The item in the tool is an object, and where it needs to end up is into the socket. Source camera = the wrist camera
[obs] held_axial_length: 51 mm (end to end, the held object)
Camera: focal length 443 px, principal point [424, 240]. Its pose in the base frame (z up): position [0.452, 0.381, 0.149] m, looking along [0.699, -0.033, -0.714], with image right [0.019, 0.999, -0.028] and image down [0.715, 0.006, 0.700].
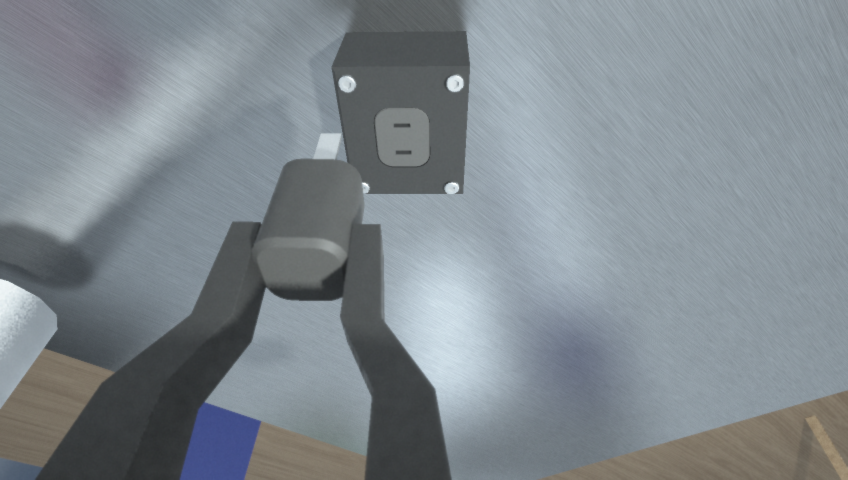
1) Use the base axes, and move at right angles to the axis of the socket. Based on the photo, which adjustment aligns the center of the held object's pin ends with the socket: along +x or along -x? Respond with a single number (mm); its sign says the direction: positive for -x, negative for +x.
-19.1
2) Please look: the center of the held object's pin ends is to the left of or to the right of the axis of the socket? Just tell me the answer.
left
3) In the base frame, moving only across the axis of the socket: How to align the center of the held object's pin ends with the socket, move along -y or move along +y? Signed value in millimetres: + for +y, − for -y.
18.7
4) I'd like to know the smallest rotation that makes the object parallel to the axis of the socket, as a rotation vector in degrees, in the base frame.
[1, -2, 0]
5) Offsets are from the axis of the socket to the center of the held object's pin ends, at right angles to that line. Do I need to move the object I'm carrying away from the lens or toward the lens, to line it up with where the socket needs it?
I need to move it away from the lens.
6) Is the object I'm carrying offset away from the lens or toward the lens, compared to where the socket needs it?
It's offset toward the lens.
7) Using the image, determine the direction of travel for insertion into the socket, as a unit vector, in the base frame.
[0.00, 0.00, -1.00]
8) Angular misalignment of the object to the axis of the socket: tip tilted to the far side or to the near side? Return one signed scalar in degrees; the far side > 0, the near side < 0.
-2
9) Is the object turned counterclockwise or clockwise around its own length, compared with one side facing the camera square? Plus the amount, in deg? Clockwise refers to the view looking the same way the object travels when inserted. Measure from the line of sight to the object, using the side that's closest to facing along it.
counterclockwise, 19 degrees
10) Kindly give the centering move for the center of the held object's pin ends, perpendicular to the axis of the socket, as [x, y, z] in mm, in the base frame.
[19.1, 18.7, 0.0]
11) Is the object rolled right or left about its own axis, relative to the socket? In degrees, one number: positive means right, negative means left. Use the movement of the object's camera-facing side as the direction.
2
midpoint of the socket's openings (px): [402, 139]
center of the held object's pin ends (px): [334, 151]
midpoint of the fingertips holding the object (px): [311, 239]
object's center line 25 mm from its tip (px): [321, 203]
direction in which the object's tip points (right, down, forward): [0.01, -0.73, 0.69]
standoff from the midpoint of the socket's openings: 38.6 mm
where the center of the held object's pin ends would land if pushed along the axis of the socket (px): [351, 95]
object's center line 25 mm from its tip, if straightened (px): [318, 201]
